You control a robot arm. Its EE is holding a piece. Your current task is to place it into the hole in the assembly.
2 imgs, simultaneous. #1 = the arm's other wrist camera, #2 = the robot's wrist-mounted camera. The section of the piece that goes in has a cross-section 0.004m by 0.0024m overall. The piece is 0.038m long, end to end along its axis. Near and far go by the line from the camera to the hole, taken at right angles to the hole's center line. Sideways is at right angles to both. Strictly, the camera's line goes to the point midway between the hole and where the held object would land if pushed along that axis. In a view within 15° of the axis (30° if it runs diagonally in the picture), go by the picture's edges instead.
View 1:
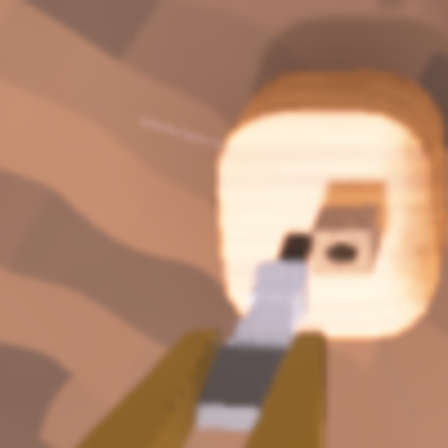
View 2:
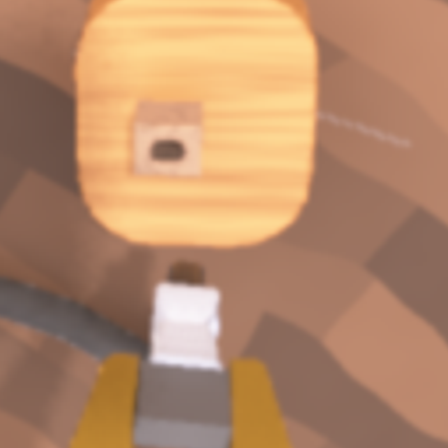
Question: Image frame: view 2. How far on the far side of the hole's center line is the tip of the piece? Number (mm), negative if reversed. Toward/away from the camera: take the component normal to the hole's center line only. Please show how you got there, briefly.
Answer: View 2: tip at [186, 271], hole at [167, 152]
View 1: tip at [299, 239], hole at [340, 253]
Let g be the gap along the axis, d the offset away from view 2's camera, and s the offset to the right in view 2
s ≈ 2.8 mm
In view 2 it looks 13.2 mm out along the axis: 0.37 g + 0.93 d - 0.02 s = 13.2
In view 1 it looks 0.0 mm out along the axis: 0.43 g - 0.85 d + 0.3 s = 0.0
Solving: g = 14.7 mm, d = 8.4 mm
Final answer: 8.4
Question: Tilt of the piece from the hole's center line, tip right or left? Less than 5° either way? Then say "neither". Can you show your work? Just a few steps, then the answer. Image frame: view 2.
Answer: Tip at [186, 271]
30 mm back along its center line: [183, 391]
If it were straight, that would be at [181, 415]
The difference has a component of 0.3 px right
At about 10.81 px/mm, that's 0.3 / 10.81 = 0.0 mm
Its rear end leans asin(0.0 / 30) = 0° that way
Final answer: neither
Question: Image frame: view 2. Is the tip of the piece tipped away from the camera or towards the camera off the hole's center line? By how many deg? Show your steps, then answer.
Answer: If it were straight, the piece would be seen about 27° from end-on
It's seen about 22° from end-on
Its rear end leans 27 - 22 = 5° towards the camera, so its tip points away from the camera
Final answer: 5° away
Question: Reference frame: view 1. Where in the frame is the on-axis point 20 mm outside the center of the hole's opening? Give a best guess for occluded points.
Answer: [317, 320]
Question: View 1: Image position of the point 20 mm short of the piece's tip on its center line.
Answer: [269, 324]
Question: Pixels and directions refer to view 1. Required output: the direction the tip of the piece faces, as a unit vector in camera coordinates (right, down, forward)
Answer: [0.00, -0.35, 0.94]
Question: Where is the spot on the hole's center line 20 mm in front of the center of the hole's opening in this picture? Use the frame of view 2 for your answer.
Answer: [162, 222]
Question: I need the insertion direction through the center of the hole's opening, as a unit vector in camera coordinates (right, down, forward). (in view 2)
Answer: [0.04, -0.47, 0.88]
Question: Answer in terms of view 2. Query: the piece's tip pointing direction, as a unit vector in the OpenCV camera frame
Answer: [0.04, -0.40, 0.92]
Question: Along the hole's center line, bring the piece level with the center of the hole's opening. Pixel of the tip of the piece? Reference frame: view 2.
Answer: [188, 216]
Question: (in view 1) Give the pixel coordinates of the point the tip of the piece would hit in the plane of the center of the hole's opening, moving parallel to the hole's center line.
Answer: [318, 194]
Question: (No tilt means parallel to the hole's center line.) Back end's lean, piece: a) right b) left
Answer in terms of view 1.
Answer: a
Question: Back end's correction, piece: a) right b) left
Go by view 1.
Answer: b
